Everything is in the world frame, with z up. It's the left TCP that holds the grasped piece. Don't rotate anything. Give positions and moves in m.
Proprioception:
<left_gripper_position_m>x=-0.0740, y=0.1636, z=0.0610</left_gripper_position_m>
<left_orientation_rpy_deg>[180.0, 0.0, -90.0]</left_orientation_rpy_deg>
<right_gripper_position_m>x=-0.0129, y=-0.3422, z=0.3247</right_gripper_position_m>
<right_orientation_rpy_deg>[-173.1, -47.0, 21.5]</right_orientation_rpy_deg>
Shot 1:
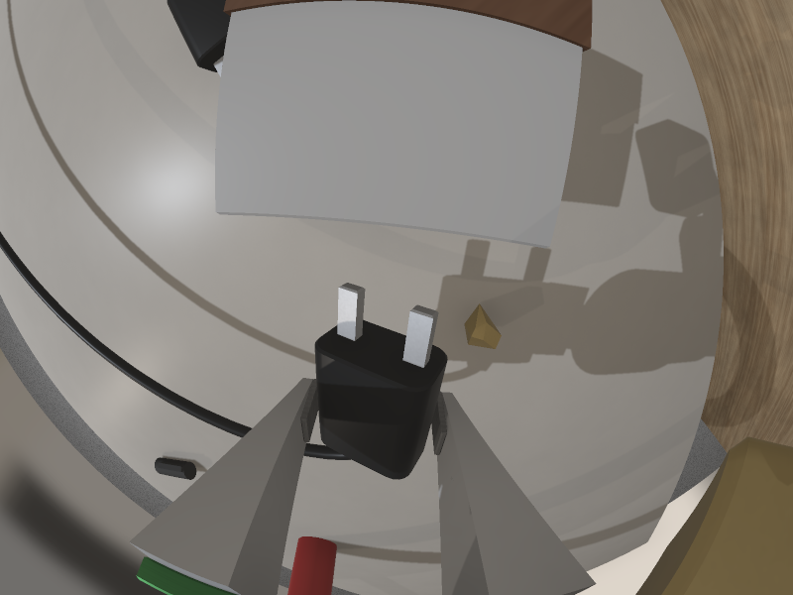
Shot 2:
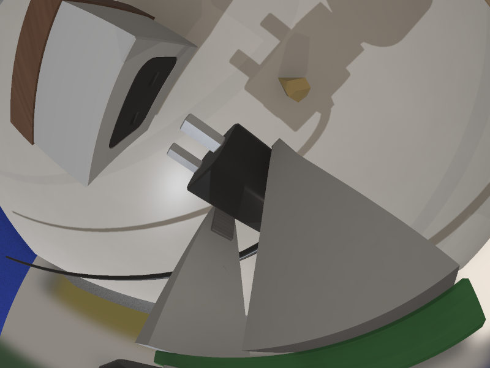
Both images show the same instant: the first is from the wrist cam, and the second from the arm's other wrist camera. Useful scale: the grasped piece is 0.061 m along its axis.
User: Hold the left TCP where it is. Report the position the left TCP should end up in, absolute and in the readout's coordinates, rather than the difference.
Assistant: x=-0.0740, y=0.1636, z=0.0610
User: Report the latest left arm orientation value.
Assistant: [180.0, 0.0, -90.0]
